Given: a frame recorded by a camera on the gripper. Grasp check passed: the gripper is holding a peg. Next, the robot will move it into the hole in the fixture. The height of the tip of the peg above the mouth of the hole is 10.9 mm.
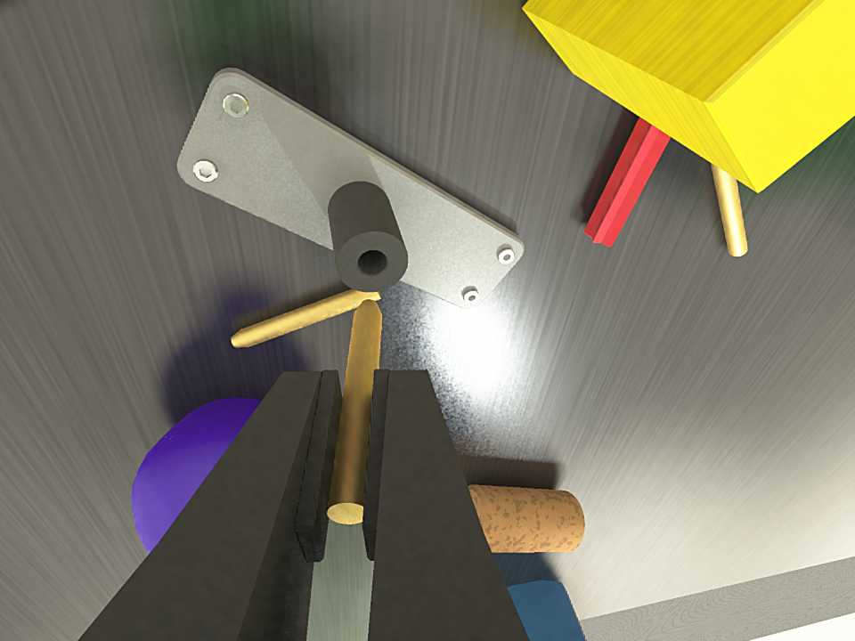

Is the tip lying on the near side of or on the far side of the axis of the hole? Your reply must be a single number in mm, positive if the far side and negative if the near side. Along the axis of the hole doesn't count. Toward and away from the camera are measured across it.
2

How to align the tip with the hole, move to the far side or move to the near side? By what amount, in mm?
Near side, 2 mm

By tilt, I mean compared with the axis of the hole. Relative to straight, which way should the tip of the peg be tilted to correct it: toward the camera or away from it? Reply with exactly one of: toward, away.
toward

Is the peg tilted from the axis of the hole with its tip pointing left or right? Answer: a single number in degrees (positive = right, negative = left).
11
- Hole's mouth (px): [372, 263]
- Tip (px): [369, 305]
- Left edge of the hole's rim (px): [358, 266]
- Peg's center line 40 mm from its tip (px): [350, 491]
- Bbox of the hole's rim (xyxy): [357, 250, 387, 275]
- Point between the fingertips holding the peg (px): [358, 386]
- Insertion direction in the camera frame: [-0.22, -0.64, 0.74]
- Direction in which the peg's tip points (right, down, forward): [-0.03, -0.65, 0.76]
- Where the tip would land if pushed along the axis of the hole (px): [362, 273]
